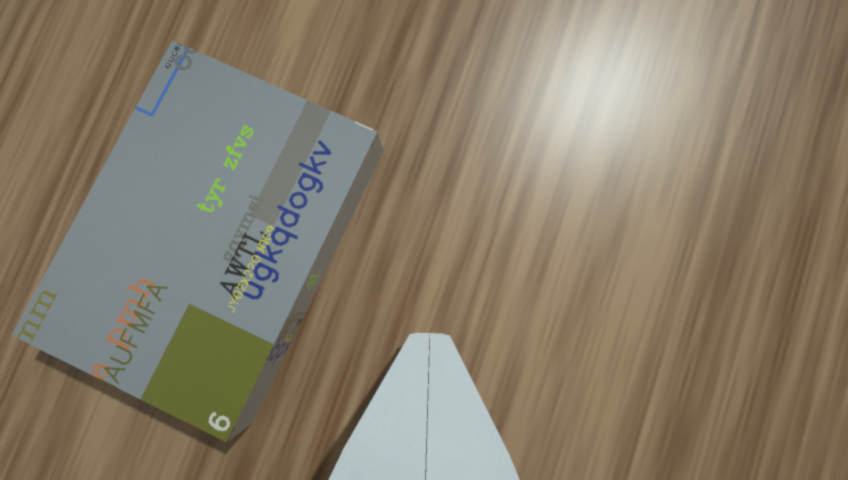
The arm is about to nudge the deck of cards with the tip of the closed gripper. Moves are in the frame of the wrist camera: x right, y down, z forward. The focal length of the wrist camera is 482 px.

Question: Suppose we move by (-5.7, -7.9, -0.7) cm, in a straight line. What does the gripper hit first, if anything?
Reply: The deck of cards

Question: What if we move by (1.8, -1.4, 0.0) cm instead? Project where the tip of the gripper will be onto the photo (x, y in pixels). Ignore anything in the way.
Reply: (498, 281)

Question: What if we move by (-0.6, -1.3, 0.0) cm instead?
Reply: (405, 286)

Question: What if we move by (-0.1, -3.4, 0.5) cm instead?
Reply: (427, 205)
